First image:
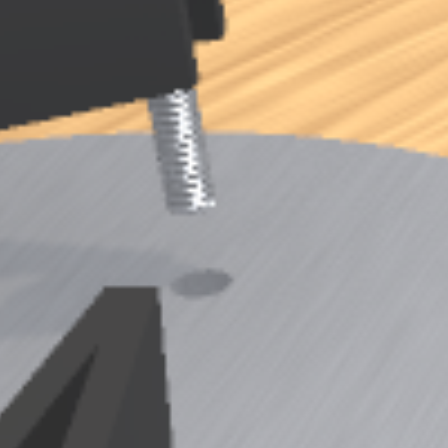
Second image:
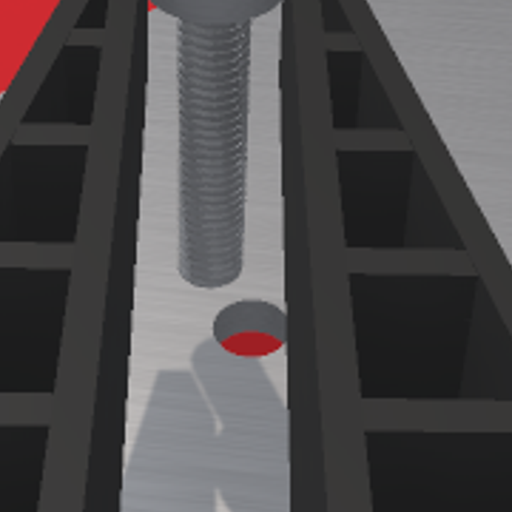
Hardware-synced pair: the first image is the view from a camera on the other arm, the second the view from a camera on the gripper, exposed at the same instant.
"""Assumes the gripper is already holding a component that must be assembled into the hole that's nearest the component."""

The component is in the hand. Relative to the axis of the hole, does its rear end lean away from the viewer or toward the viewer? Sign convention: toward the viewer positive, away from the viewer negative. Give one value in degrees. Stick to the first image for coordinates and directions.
2
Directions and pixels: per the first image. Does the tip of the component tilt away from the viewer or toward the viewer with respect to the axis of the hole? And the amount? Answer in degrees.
2 deg away
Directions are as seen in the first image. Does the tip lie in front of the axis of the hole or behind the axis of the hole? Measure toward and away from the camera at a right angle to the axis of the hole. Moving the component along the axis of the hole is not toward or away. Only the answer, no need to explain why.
behind
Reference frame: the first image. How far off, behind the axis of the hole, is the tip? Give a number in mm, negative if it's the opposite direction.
4
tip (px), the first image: x=191, y=204
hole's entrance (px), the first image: x=201, y=283
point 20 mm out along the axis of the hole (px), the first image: x=174, y=126
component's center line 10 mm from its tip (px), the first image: x=177, y=126
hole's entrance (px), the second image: x=251, y=327
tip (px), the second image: x=209, y=266
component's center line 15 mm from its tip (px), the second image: x=212, y=137
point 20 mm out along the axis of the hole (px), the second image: x=251, y=163
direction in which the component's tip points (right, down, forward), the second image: [-0.02, 0.80, 0.59]
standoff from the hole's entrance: 9 mm
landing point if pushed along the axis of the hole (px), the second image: x=211, y=333
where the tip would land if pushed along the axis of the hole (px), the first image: x=203, y=269
